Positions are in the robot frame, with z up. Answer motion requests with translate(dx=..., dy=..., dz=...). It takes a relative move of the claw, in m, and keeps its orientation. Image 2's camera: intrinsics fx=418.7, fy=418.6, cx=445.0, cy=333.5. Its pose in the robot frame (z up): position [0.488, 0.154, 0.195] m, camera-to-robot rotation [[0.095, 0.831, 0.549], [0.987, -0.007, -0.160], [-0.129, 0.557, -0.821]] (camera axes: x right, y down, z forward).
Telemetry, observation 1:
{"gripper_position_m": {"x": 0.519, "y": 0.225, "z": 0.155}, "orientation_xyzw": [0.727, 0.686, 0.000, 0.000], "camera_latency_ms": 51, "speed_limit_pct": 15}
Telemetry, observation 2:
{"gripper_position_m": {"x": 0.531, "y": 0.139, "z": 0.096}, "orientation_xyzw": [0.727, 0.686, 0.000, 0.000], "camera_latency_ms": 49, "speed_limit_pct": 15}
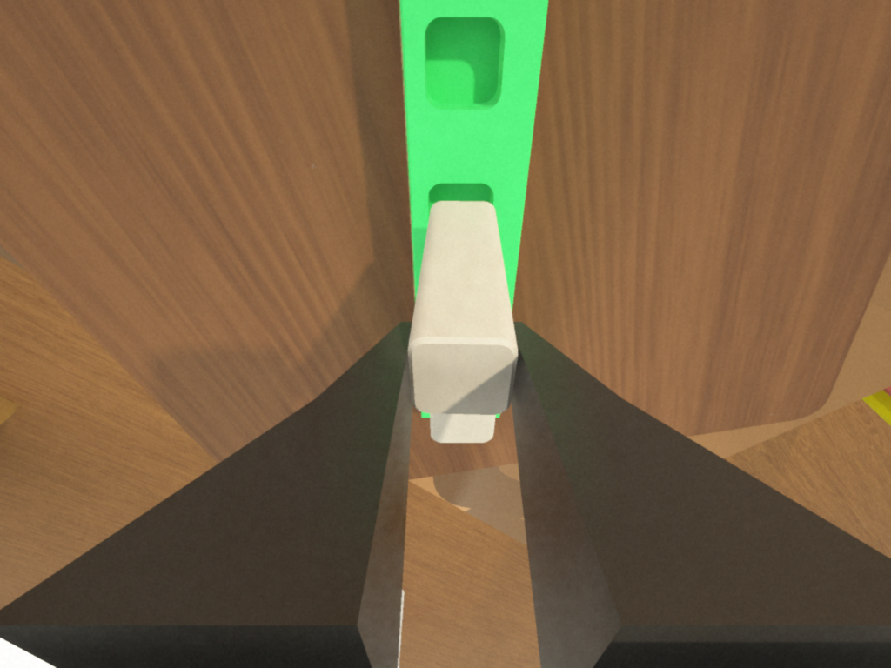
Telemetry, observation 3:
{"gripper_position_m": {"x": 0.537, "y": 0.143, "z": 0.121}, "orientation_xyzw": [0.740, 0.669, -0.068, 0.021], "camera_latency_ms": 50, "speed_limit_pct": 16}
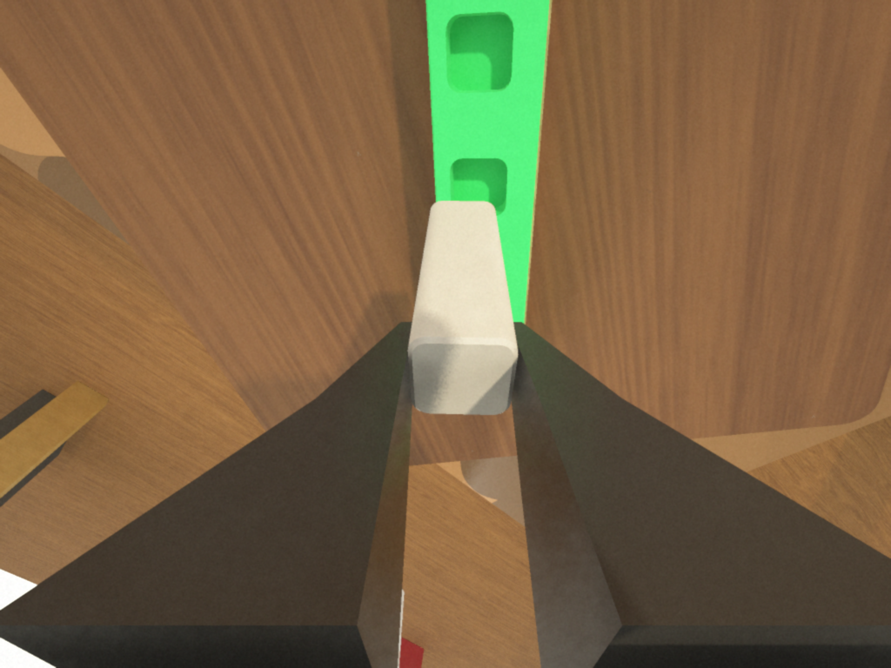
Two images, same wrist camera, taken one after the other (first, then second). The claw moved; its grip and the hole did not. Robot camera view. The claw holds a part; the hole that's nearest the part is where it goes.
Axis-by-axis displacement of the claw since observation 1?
{"x": 0.018, "y": -0.082, "z": -0.034}
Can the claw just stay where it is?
translate(dx=0.000, dy=0.000, dz=0.000)
